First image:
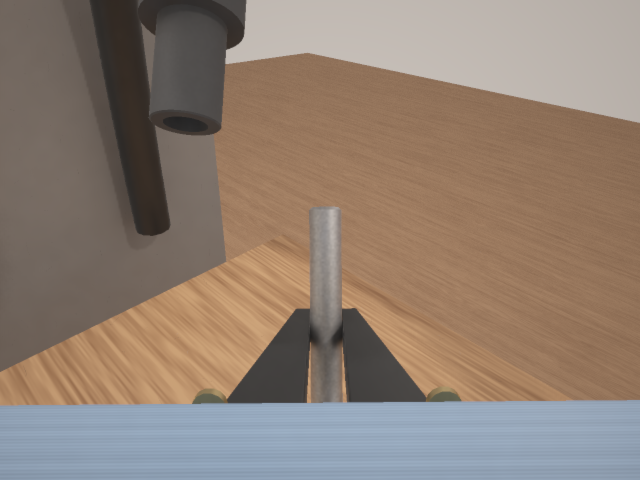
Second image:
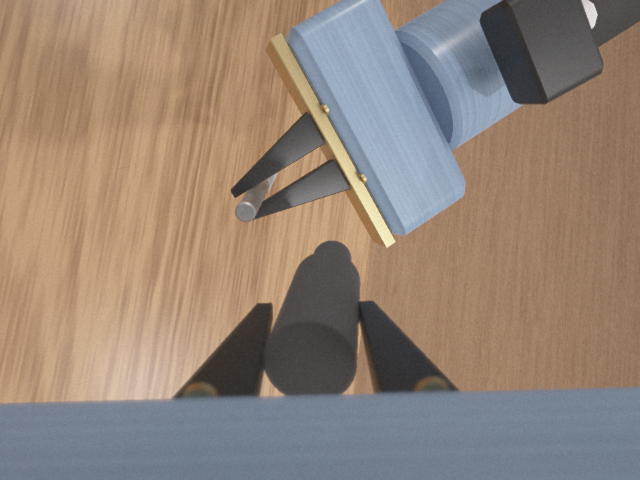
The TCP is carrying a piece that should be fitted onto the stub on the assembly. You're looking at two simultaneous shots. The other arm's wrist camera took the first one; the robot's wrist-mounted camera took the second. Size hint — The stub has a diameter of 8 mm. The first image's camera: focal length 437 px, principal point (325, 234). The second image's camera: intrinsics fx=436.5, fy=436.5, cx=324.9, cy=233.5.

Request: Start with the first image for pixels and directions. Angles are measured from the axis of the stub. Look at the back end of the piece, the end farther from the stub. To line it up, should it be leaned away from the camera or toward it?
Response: Toward it

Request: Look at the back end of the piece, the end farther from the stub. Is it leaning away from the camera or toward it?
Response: Away

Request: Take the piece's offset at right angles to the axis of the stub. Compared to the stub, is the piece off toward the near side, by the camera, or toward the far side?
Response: Toward the near side, 18 mm.

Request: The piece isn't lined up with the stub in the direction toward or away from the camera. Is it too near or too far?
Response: Too near

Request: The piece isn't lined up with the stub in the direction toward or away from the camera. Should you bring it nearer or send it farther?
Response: Farther

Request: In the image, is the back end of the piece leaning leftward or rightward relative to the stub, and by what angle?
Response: Rightward, 3°

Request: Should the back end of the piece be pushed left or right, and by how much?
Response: Left, 3°

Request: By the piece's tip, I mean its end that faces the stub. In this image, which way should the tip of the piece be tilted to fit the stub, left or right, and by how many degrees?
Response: Right, 3 degrees

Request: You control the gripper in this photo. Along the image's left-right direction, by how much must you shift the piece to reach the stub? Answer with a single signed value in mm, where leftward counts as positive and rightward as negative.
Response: -30 mm

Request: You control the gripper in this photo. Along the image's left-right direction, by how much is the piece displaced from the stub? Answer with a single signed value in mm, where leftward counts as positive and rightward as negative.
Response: +30 mm

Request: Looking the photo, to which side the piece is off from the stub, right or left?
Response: Left
